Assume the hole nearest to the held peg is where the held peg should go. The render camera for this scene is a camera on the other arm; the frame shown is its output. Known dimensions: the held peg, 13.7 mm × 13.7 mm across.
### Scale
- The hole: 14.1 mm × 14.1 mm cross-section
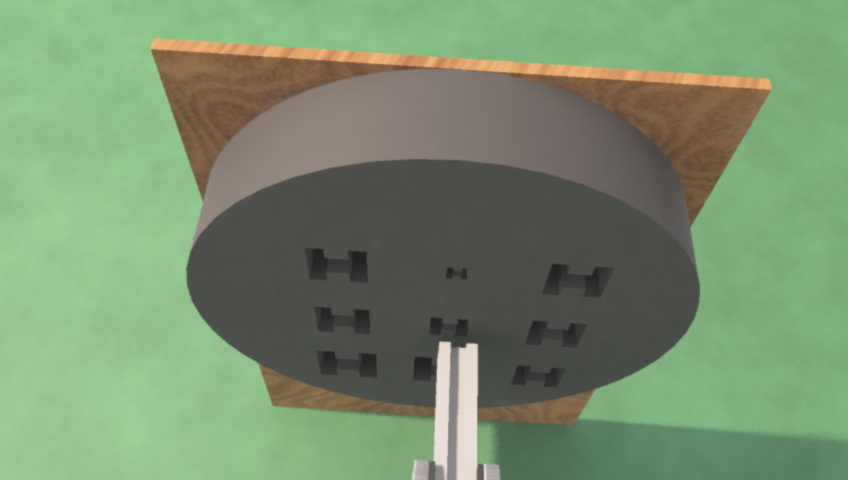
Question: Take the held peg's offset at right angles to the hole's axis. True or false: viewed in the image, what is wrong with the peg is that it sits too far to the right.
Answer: True
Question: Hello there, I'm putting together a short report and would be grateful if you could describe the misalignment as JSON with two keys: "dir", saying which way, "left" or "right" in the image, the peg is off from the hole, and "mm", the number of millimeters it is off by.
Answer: {"dir": "right", "mm": 3}
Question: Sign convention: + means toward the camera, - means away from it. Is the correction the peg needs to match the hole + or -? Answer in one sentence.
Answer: The correction is +.
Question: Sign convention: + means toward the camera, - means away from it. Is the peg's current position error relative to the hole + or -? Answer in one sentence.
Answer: The error is -.
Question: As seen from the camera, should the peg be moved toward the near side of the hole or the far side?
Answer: near
